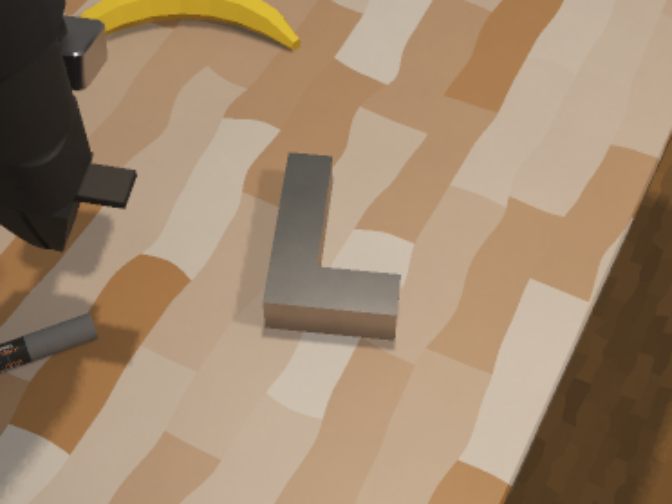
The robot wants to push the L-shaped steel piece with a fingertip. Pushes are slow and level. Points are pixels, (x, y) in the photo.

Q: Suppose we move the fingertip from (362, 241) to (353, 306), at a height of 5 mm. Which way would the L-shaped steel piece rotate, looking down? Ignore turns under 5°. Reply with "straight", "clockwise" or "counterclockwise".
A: clockwise
